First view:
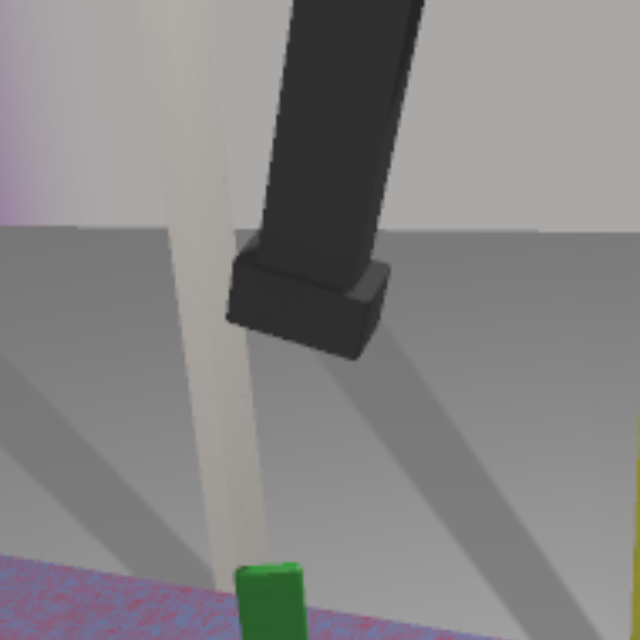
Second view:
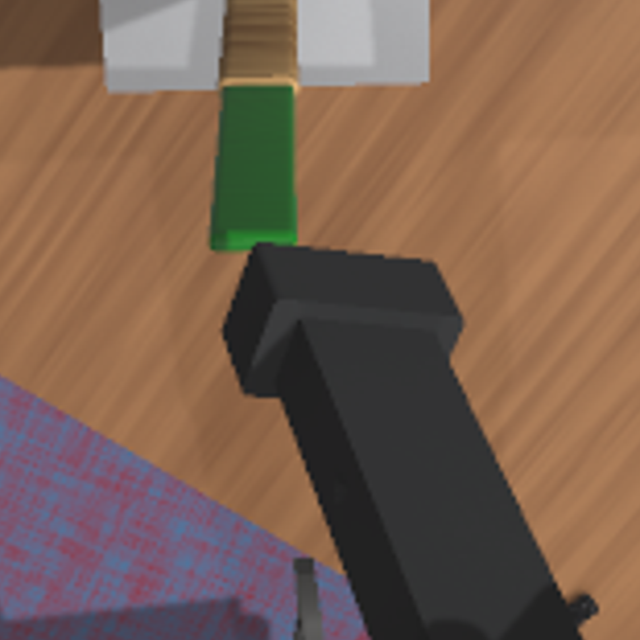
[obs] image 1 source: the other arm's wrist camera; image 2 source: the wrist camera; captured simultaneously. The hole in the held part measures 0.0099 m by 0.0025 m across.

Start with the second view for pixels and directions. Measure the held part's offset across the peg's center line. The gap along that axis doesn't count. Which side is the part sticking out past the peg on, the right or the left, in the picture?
right
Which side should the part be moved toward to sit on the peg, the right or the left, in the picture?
left
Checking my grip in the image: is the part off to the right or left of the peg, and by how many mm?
Right, 7 mm
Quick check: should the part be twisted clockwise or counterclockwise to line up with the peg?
counterclockwise
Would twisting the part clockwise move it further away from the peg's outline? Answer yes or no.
Yes
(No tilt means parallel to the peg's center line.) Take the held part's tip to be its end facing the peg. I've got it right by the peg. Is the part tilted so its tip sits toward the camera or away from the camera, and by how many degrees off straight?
Tip toward the camera, 15°
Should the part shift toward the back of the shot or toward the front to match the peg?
Toward the back
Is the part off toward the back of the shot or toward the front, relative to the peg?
Toward the front
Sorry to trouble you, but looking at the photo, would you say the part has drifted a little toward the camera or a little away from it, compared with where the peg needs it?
toward
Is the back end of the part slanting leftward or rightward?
It slants rightward.
